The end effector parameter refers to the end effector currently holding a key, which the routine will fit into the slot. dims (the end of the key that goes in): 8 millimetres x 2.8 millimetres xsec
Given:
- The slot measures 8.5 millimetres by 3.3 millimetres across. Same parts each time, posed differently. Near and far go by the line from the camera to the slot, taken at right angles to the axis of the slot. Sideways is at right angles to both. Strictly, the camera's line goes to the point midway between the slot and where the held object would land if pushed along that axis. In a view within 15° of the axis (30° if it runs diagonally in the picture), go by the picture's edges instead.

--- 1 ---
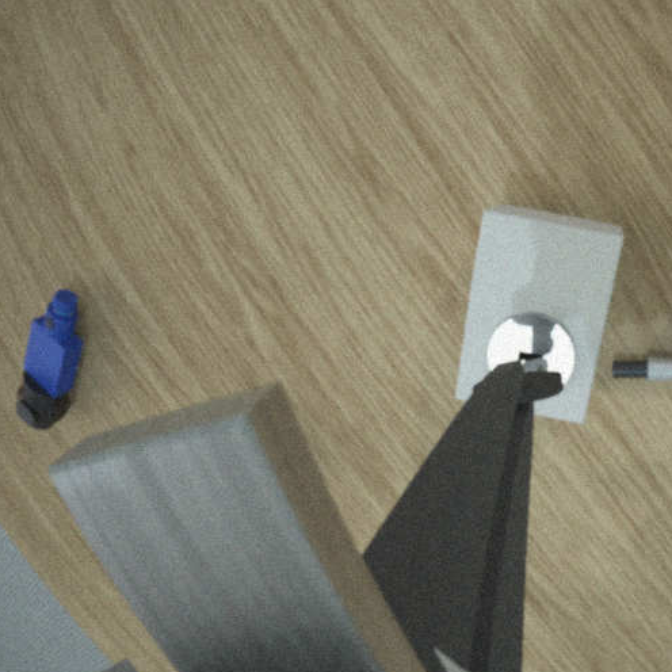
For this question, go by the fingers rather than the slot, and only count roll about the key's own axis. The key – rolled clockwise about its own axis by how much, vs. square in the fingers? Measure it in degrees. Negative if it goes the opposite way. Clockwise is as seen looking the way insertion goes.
6
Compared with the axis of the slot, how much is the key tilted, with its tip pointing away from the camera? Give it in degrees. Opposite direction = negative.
6
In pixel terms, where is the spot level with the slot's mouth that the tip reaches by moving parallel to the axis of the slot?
[540, 357]

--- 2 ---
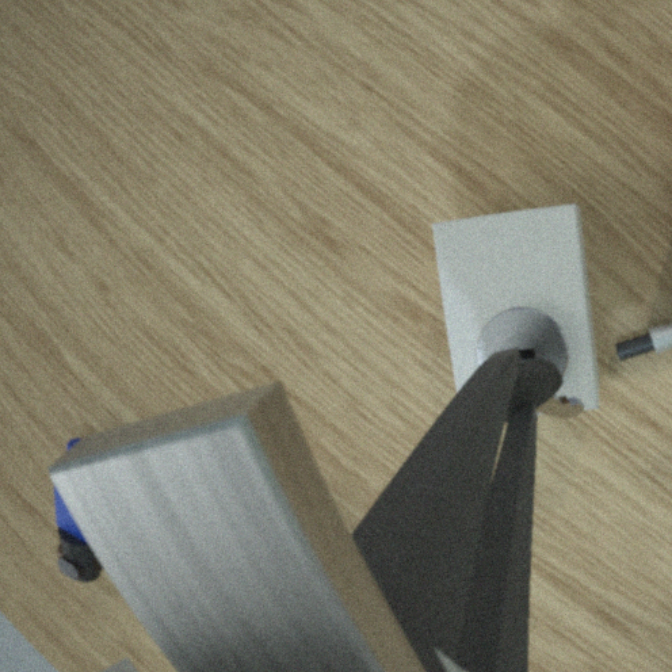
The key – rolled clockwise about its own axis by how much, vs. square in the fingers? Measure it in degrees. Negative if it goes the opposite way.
-32
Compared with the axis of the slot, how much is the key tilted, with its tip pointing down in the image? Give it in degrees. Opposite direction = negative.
22
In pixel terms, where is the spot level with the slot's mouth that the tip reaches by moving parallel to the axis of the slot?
[578, 409]

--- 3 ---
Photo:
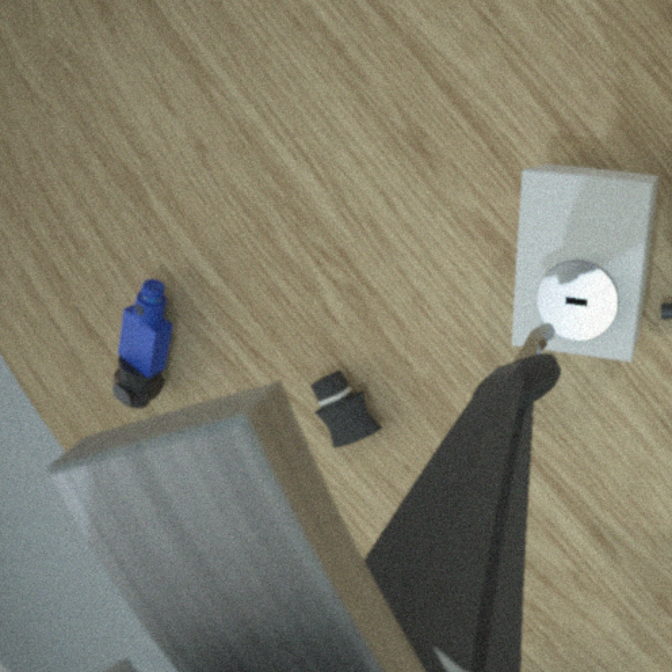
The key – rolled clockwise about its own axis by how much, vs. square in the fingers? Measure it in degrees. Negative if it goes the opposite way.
-9
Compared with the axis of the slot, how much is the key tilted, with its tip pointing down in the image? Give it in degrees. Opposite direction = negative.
-6
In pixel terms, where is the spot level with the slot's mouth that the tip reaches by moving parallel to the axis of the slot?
[563, 303]

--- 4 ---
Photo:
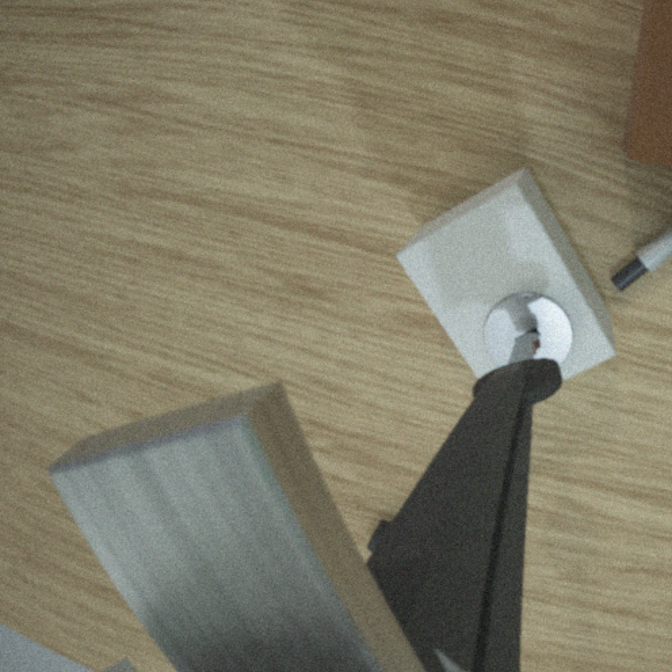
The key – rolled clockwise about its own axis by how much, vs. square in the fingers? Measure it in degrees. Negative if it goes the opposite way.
0
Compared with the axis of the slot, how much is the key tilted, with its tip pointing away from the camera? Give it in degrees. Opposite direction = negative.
4
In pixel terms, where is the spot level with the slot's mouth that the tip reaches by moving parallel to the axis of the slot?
[530, 331]
